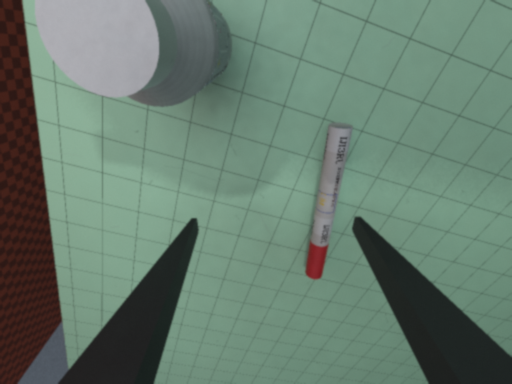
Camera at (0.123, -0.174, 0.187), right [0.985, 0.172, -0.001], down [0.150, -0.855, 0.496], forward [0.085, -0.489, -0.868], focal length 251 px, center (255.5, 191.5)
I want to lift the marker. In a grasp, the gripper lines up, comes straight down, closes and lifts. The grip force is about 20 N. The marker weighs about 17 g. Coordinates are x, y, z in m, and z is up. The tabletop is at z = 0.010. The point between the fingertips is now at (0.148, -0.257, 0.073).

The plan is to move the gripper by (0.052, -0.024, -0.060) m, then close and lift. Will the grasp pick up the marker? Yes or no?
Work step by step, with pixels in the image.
Open fingertips: (272, 212) and (377, 211)
Their height above the table: 0.003 m
Way in: clear.
The fingers overlap it by 0.013 m from their tips.
Width at the pads: 0.015 m
Once gripped, the pads press on it head-on.
Weight: about 17 g
Center of mass: (324, 212), 0.003 m horizontally from the middle of where it's gripped
The pads can hold that.
Answer: Yes
